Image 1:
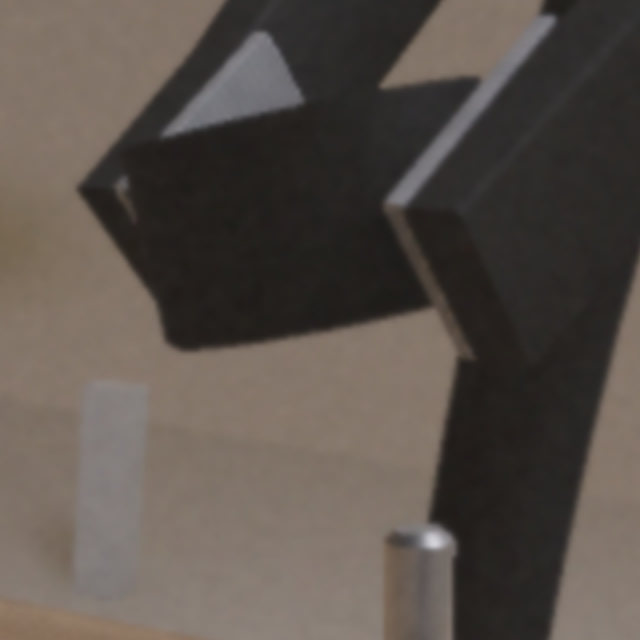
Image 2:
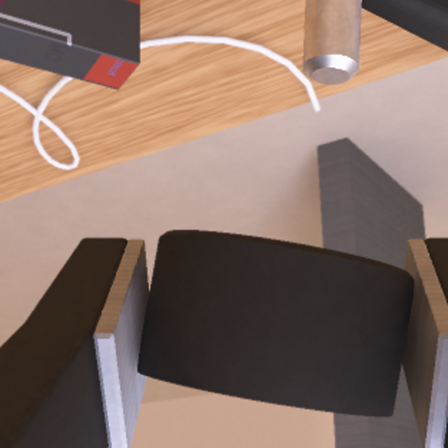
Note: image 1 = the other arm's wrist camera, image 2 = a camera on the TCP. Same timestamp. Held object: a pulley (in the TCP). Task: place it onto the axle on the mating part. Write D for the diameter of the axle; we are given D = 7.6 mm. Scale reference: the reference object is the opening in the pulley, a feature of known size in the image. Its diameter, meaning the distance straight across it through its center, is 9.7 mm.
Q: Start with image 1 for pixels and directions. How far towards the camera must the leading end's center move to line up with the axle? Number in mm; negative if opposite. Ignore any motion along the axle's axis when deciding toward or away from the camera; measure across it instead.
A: -1.9
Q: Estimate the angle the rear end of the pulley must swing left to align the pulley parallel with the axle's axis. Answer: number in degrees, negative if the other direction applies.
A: -10
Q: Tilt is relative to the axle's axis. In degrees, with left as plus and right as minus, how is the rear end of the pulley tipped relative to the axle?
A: +10°
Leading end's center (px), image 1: (338, 313)
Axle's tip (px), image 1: (418, 529)
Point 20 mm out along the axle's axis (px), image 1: (418, 341)
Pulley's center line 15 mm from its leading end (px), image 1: (308, 159)
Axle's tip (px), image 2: (330, 76)
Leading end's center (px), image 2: (288, 255)
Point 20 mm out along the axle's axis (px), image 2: (325, 222)
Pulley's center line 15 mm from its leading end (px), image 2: (269, 363)
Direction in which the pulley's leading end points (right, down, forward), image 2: [0.17, -0.99, 0.01]
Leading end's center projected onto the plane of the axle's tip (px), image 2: (295, 97)
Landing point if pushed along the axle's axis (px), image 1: (342, 534)
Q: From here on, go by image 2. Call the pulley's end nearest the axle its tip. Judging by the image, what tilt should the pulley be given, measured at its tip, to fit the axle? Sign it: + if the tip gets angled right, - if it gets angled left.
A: -7°
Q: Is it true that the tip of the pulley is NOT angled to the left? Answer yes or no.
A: yes
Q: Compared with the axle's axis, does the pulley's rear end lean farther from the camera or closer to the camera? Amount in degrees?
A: Farther, 7°
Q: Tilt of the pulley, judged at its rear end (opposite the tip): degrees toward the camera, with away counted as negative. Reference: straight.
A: -7°
